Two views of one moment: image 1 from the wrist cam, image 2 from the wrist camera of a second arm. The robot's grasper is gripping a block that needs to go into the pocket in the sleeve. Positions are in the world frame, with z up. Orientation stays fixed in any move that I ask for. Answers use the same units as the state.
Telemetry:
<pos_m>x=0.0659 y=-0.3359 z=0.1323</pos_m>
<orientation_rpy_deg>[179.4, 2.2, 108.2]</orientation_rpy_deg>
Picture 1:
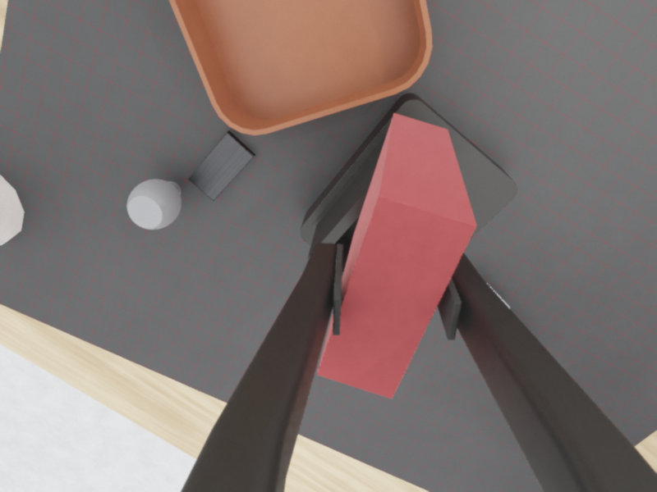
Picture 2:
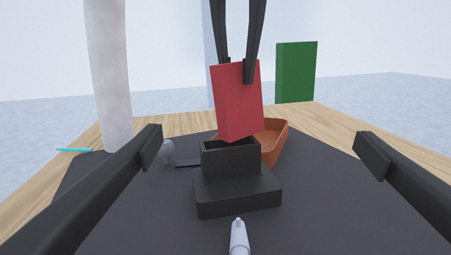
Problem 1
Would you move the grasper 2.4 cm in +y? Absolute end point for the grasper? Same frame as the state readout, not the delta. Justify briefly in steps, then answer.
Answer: Now at x=0.0659 y=-0.3359 z=0.1323
Move by x=0.0000 y=0.0240 z=0.0000
x: 0.0659 + 0.0000 = 0.0659
y: -0.3359 + 0.0240 = -0.3119
z: 0.1323 + 0.0000 = 0.1323
Final answer: x=0.0659 y=-0.3119 z=0.1323
